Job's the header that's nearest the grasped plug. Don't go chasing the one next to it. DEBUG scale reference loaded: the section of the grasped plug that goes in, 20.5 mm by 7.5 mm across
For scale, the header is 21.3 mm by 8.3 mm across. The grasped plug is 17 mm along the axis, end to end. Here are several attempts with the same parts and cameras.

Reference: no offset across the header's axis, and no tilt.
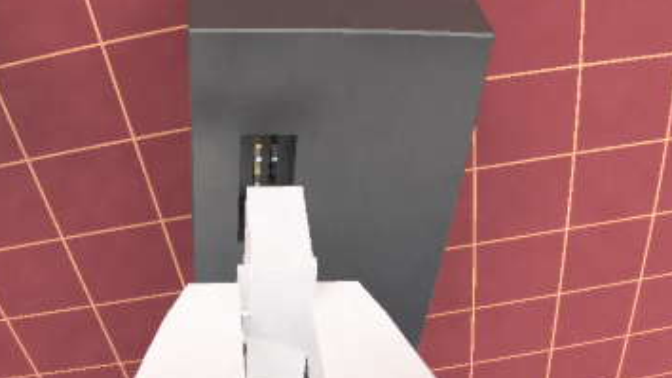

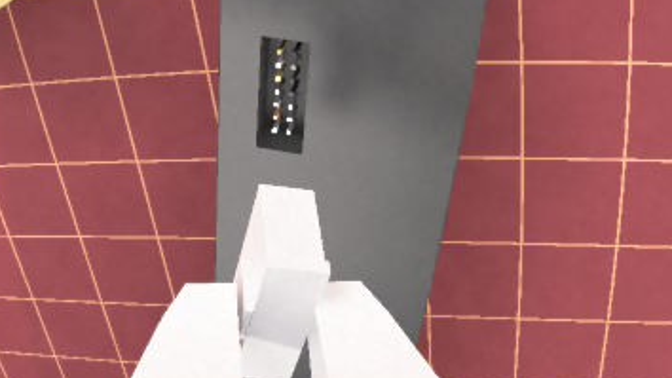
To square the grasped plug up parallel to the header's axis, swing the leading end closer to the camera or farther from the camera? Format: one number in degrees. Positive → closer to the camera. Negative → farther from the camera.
-1
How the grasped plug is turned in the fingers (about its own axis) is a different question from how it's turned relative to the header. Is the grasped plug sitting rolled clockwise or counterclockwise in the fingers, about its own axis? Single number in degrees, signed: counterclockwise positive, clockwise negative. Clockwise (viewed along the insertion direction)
-10
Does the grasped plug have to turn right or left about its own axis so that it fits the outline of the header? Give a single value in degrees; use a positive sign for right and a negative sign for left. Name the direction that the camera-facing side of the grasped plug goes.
-10
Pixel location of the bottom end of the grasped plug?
[270, 240]

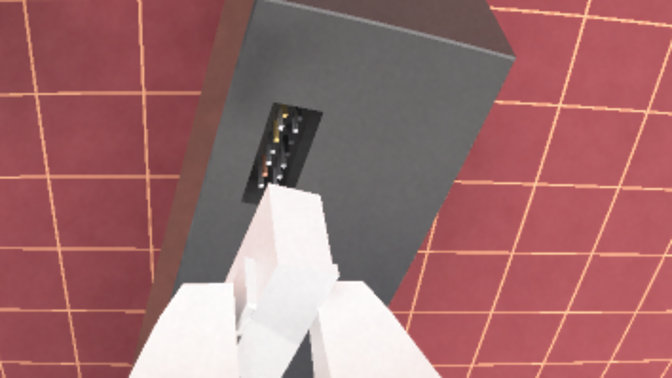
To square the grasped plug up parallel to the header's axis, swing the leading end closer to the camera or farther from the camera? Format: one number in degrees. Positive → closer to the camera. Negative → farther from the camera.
1
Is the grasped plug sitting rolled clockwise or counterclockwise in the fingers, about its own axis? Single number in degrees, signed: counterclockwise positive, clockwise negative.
-17
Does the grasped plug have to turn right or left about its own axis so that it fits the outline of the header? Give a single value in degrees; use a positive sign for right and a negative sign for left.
-4
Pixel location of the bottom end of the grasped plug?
[269, 241]
